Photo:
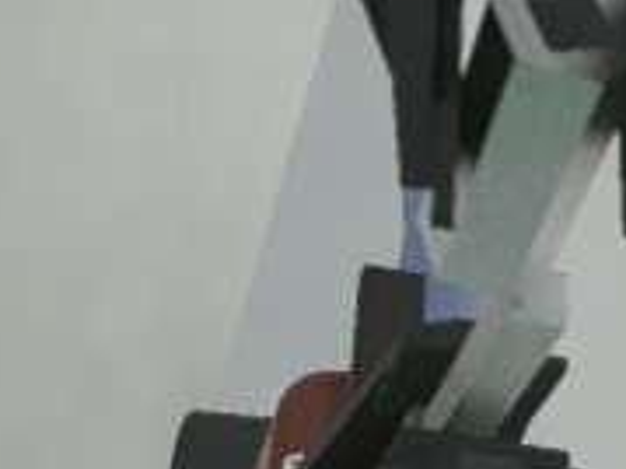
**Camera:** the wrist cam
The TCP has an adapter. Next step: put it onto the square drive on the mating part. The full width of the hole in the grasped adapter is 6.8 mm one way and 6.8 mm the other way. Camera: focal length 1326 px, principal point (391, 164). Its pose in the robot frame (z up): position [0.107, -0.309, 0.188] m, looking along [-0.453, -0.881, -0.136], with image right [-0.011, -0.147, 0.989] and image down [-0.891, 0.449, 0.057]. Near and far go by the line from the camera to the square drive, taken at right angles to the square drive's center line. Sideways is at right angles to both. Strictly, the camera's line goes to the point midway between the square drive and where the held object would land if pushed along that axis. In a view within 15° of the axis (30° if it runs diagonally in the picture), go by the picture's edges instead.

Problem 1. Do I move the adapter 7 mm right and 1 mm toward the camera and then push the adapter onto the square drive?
Not yet. Tilt the adapter's back end 4 deg right and 4 deg toward the camera, pivoting on its leading end. Turn it 18 deg clockwise, as seen from its back end. Then make that move, and push it straight on.

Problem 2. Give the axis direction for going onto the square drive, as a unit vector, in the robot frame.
[-0.86, -0.42, -0.29]

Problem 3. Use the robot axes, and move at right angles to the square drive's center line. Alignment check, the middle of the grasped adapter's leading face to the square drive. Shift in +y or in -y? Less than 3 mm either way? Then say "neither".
neither

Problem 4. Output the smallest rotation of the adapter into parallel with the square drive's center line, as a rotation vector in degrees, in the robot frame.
[0, -3, 5]

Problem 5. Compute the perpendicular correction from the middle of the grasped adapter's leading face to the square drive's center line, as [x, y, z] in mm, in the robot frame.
[-3.2, 2.1, 6.4]

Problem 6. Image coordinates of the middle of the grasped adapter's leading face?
(483, 243)

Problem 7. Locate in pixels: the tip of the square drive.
(542, 289)

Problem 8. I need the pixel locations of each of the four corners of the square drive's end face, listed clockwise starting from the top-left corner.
(517, 263), (566, 271), (567, 316), (517, 307)

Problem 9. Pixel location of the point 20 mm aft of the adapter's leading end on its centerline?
(536, 111)

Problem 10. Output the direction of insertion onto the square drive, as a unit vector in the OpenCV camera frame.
[-0.22, 0.56, 0.80]

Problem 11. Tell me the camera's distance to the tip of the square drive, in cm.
13.5 cm

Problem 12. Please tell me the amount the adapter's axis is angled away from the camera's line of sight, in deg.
40 deg

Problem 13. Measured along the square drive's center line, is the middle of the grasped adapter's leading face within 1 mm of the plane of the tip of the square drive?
Yes

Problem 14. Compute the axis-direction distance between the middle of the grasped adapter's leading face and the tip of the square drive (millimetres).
1 mm

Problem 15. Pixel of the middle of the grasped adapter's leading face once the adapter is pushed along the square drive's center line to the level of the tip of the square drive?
(481, 247)
